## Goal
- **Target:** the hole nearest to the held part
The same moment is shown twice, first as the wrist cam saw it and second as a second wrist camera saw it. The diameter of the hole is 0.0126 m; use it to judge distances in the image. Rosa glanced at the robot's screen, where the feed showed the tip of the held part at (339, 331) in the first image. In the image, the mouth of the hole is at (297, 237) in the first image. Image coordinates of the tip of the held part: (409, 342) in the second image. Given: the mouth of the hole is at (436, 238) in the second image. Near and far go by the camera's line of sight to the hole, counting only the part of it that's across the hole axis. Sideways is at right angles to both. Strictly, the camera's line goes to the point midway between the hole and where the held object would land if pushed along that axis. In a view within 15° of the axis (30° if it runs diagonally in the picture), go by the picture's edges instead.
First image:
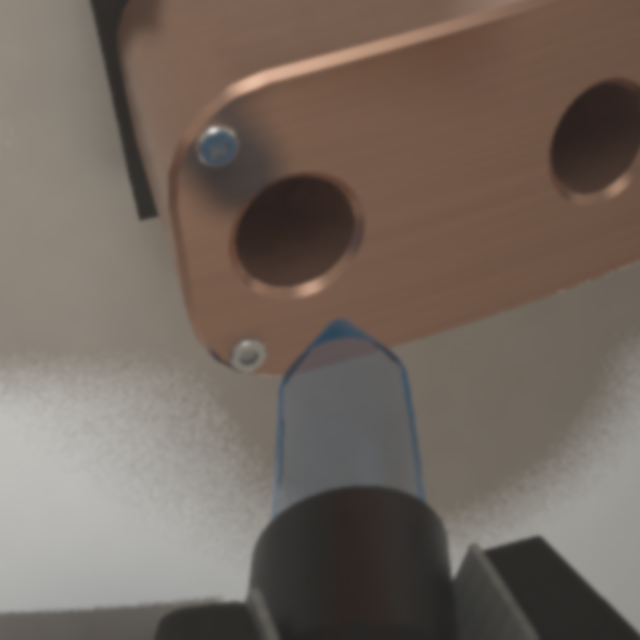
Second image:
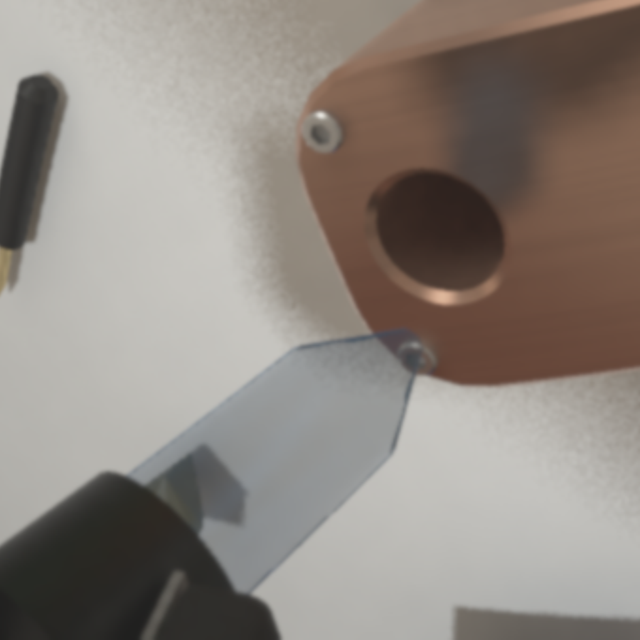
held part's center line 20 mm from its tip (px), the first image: (347, 473)
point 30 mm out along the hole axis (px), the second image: (297, 445)
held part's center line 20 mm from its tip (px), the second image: (251, 480)
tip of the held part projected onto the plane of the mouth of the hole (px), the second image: (453, 269)
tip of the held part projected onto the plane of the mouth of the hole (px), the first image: (305, 264)
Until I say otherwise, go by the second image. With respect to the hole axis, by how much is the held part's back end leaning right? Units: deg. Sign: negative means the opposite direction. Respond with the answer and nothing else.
-12
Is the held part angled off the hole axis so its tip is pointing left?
no
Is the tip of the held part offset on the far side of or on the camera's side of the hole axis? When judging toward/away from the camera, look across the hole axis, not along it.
far side
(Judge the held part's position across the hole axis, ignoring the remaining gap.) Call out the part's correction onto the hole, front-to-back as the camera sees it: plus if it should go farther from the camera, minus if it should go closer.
-2 mm
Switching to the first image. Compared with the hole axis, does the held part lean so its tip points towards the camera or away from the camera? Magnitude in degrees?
9° away
